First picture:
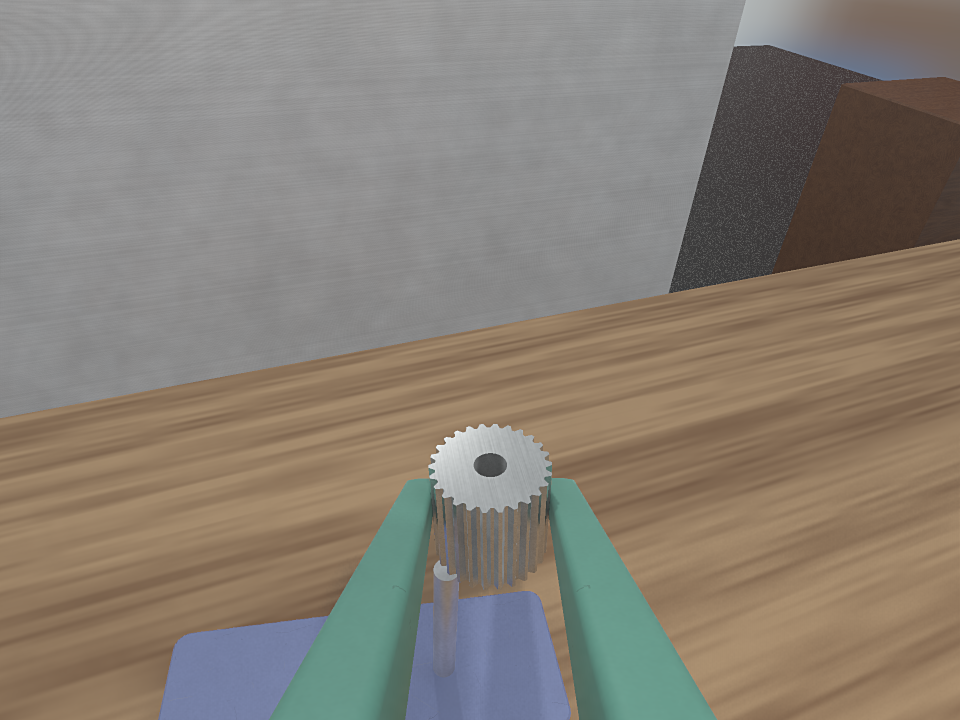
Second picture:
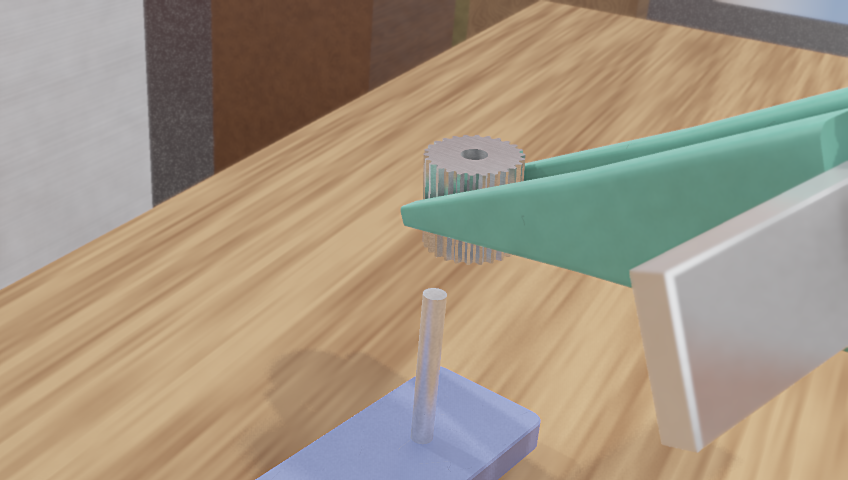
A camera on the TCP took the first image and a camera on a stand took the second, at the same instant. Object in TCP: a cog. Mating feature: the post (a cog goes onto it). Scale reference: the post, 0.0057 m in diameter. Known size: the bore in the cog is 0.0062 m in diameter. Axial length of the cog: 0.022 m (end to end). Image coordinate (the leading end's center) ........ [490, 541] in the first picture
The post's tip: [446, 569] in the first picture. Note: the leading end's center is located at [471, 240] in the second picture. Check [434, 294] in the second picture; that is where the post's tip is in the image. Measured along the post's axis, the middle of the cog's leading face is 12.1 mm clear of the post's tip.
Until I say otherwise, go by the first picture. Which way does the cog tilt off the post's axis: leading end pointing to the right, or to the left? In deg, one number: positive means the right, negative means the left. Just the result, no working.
3.7
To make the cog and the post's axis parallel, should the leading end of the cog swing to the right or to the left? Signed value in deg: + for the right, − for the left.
-3.7
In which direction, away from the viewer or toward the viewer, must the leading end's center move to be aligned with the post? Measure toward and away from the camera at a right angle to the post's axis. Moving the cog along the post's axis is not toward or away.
away
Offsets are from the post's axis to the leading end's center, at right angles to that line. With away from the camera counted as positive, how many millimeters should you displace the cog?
1.1 mm
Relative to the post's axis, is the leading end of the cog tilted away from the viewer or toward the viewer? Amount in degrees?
1.2 degrees toward
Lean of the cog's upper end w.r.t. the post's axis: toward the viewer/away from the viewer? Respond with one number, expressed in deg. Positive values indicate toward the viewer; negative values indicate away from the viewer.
-1.2
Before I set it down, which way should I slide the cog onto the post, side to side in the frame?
Left
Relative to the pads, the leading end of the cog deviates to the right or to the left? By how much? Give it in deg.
0.0 degrees
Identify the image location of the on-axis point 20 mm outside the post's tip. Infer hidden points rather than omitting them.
[448, 509]
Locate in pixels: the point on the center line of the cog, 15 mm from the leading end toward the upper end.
[490, 491]
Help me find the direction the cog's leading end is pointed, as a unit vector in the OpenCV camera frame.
[0.01, 0.81, 0.59]
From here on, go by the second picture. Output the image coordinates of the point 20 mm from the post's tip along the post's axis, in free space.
[441, 217]
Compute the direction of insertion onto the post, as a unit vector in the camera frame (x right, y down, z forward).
[-0.07, 0.89, 0.45]
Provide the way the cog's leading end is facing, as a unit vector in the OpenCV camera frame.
[-0.01, 0.88, 0.47]
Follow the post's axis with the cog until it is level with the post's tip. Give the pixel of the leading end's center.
[466, 286]
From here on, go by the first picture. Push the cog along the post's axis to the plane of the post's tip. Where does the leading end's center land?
[487, 576]
